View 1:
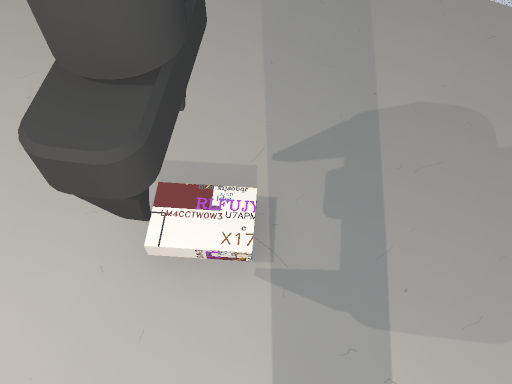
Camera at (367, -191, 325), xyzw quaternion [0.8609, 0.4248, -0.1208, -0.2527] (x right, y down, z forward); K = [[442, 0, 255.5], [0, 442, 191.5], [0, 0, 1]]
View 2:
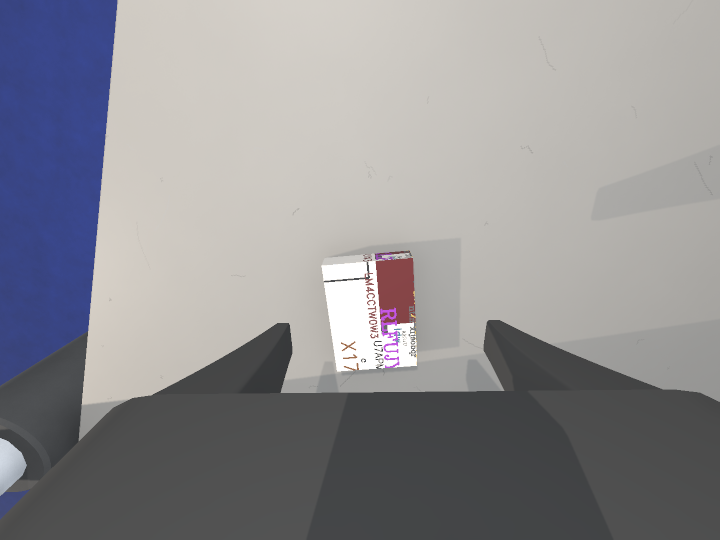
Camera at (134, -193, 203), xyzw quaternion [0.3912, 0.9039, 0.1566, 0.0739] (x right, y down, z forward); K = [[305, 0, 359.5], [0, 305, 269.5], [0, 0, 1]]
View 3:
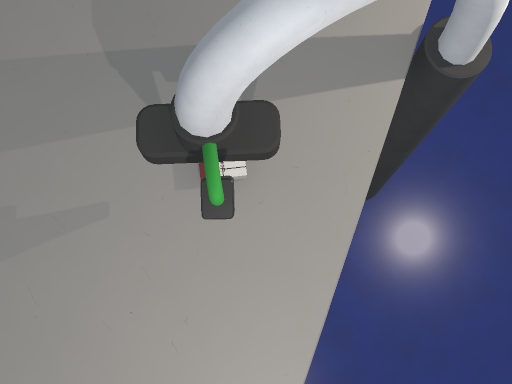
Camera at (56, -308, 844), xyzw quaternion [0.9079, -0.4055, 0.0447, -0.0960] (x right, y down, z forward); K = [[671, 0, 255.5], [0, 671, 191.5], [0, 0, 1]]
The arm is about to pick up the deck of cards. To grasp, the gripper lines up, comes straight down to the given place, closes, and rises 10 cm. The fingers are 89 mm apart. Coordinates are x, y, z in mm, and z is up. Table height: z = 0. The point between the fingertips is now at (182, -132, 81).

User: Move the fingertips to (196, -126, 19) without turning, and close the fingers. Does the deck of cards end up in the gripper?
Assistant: No.

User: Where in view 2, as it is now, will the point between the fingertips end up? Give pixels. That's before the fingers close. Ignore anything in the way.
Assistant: (372, 304)

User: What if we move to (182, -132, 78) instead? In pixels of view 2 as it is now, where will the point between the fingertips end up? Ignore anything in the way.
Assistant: (387, 332)

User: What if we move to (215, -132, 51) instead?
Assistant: (343, 343)
